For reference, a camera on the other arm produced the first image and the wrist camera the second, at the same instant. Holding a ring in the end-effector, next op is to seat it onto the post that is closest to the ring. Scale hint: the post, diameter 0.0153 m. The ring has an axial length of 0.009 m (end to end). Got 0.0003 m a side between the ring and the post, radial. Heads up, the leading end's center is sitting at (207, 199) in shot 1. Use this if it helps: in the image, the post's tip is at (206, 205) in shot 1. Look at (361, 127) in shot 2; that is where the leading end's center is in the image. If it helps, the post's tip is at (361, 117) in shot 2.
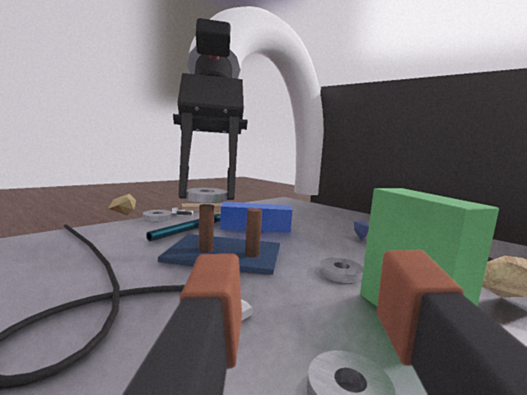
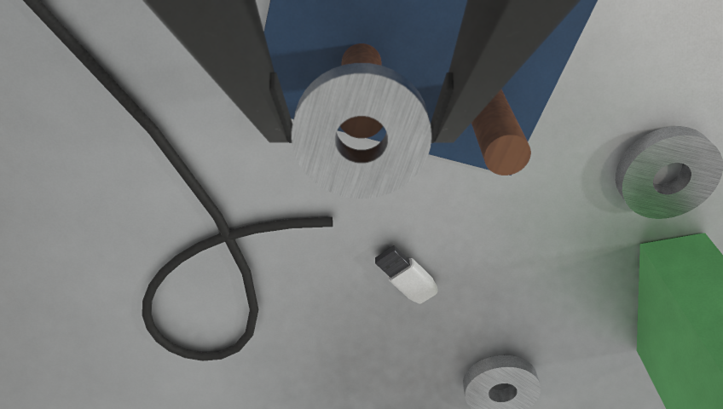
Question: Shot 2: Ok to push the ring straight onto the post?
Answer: Yes. It's lined up and straight, so slide it straight on.
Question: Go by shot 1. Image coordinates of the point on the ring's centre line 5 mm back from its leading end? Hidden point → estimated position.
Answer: (207, 194)
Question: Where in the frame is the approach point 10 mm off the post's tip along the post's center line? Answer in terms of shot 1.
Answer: (207, 196)
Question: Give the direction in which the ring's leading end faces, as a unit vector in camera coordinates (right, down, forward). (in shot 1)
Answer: [-0.06, 0.98, 0.19]
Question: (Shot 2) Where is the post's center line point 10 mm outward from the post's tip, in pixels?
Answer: (361, 131)
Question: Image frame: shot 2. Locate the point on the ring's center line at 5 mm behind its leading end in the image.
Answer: (361, 134)
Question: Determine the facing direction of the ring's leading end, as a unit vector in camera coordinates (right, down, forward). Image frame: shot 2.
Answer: [0.00, -0.55, 0.84]
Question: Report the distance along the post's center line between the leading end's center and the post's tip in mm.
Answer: 6.7 mm
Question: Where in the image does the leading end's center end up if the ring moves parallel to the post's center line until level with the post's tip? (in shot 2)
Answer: (361, 117)
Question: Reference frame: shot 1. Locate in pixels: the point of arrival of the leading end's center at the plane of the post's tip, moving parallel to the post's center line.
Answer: (206, 205)
